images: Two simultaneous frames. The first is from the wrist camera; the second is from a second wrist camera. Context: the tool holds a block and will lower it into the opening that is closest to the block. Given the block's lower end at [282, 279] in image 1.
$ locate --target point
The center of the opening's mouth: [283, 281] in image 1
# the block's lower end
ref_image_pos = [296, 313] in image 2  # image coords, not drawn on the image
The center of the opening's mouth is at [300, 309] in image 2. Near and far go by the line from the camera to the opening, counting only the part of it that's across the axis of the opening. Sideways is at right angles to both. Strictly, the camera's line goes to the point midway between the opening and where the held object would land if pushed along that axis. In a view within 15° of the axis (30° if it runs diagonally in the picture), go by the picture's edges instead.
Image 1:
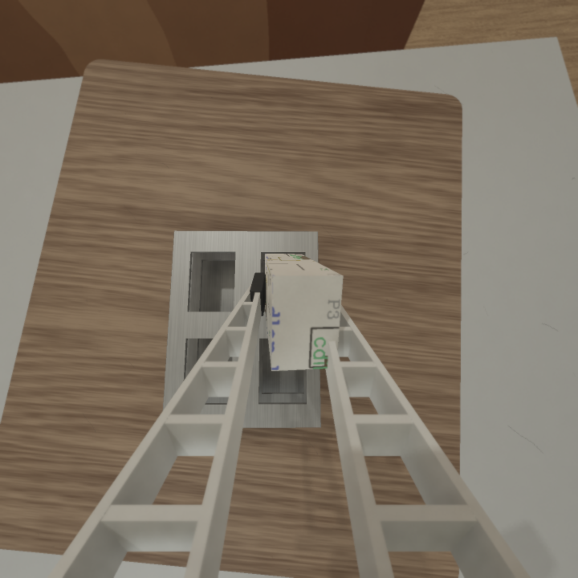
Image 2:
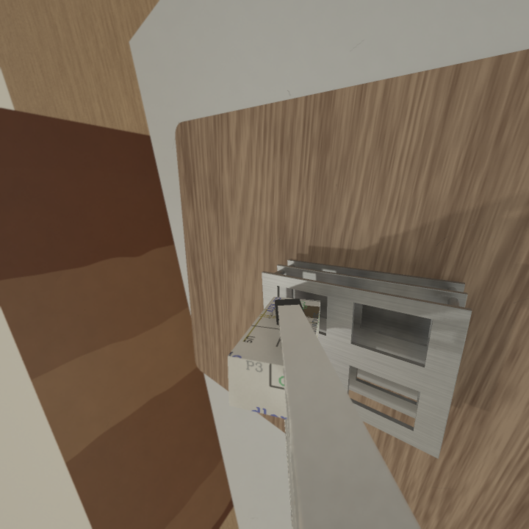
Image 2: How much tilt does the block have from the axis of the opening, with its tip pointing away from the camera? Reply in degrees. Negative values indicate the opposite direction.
18.9
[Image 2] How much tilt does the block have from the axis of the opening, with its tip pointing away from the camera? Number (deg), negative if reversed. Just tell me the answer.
18.9
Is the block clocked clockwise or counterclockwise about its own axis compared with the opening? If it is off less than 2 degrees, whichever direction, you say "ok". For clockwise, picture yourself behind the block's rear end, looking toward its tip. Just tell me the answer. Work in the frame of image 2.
ok
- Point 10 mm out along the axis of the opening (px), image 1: [282, 278]
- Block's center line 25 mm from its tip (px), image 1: [287, 288]
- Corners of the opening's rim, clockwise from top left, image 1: [260, 251], [305, 252], [306, 312], [259, 311]
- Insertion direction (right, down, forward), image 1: [-0.01, 0.13, 0.99]
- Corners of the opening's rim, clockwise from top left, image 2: [277, 285], [327, 296], [326, 335], [278, 320]
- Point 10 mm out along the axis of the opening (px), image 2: [293, 315]
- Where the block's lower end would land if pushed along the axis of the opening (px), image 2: [300, 309]
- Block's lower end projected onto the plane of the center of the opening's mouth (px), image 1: [282, 281]
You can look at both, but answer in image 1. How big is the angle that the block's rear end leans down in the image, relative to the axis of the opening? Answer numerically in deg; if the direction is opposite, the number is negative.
20.6
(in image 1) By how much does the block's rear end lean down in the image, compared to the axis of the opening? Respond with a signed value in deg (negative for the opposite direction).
20.6
